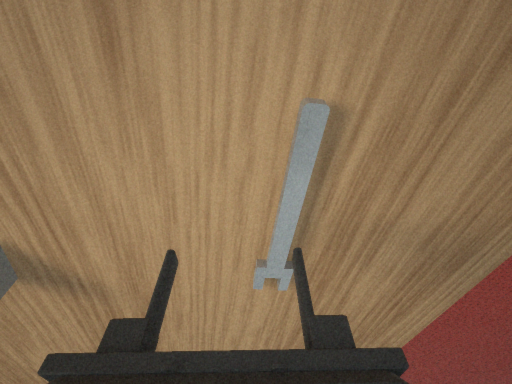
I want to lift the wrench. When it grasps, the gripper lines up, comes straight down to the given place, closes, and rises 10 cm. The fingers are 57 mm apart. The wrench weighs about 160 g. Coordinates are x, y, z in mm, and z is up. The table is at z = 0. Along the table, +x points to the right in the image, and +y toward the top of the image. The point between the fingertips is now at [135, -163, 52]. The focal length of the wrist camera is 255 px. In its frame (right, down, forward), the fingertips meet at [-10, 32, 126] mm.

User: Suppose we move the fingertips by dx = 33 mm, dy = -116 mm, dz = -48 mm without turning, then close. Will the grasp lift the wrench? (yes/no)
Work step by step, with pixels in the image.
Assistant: Open fingertips: [249, 294] and [311, 293]
Their height above the table: 4 mm
Way in: clear.
Between the pads: nothing. They close 5 mm to the side of it.
Answer: no

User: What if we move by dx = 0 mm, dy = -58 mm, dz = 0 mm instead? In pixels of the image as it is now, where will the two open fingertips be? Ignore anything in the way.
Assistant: [194, 315] and [284, 313]

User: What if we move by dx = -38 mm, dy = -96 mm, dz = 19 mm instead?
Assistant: [140, 372] and [226, 370]
